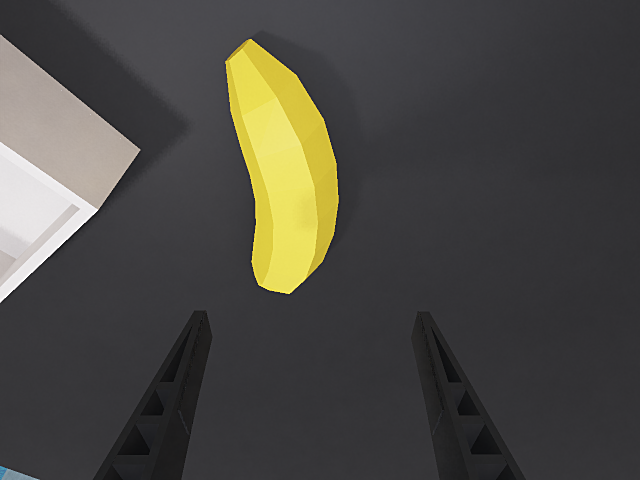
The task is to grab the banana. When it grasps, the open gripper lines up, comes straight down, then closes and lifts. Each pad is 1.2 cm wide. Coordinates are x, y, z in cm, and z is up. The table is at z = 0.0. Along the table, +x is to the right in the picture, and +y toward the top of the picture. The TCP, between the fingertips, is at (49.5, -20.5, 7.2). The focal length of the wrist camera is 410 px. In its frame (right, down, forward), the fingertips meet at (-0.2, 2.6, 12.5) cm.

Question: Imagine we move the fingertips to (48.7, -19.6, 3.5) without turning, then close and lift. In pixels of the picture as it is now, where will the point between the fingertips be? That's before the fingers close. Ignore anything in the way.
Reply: (290, 225)

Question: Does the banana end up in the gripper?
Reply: No.
